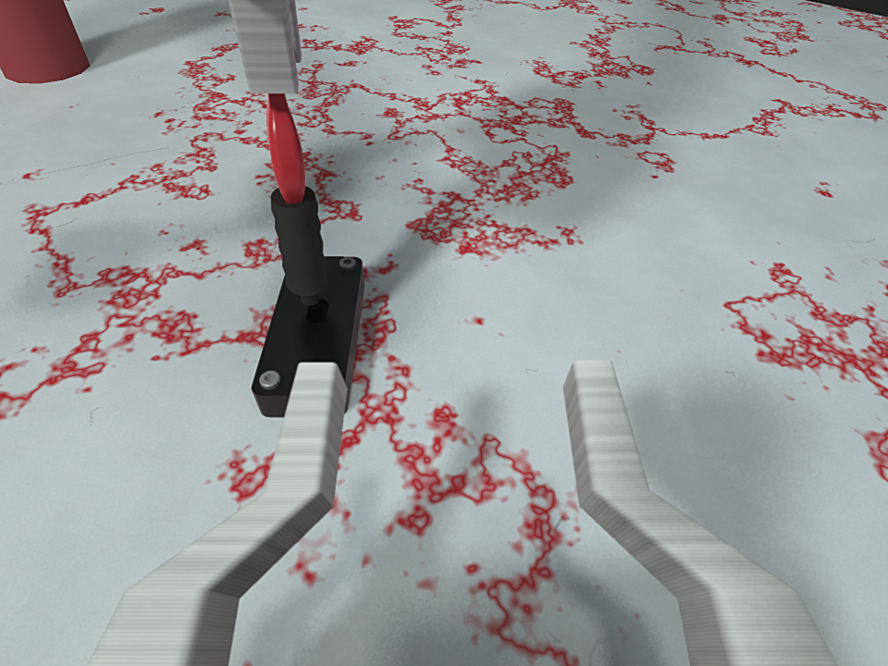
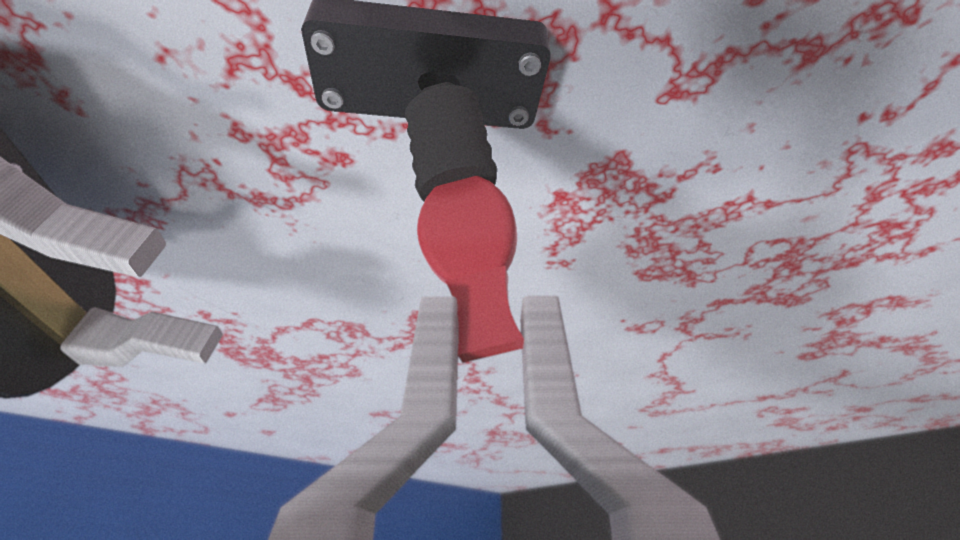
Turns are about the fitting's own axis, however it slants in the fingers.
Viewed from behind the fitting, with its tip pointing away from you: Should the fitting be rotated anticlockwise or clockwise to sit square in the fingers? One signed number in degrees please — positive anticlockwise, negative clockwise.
-9

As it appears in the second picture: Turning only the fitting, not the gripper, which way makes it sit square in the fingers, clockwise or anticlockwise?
Clockwise

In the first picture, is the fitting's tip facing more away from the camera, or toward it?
Away

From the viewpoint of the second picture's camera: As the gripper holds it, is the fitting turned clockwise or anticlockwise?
Anticlockwise
